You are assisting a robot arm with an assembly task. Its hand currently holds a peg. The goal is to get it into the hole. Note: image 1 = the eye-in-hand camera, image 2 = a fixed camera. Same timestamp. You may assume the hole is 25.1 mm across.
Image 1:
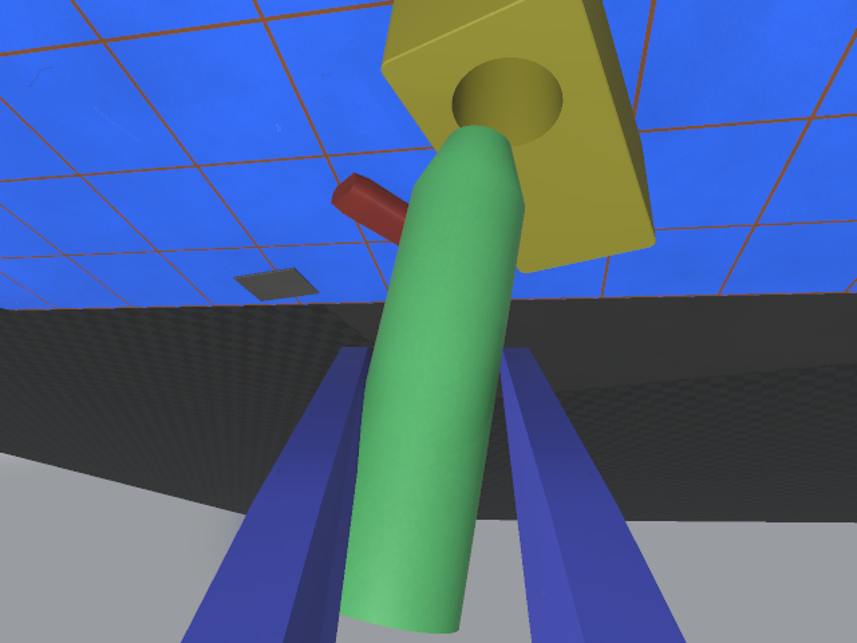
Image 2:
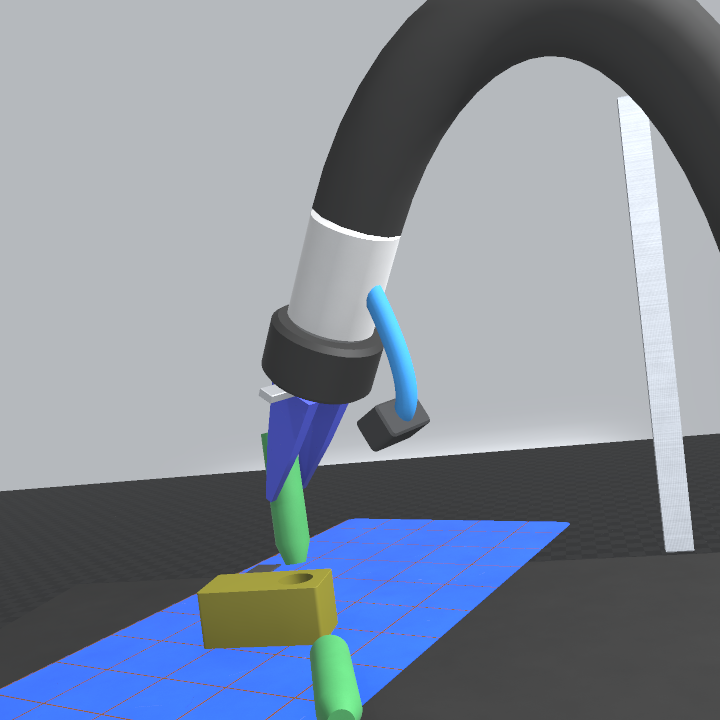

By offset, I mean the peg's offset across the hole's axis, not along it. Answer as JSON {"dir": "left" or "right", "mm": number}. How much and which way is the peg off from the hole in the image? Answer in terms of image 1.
{"dir": "left", "mm": 6}
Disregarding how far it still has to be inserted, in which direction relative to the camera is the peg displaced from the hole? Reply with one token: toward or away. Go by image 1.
away
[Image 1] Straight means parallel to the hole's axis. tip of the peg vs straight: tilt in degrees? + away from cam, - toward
-8°
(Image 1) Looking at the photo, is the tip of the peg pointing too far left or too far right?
It's pointing too far right.
